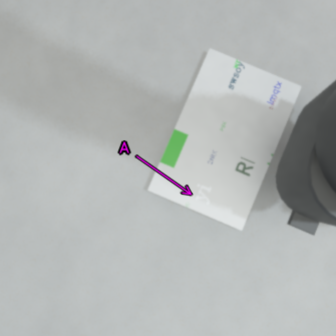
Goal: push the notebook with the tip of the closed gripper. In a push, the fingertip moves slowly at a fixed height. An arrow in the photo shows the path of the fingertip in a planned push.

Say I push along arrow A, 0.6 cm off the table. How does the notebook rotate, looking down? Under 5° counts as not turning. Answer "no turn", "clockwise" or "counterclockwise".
counterclockwise
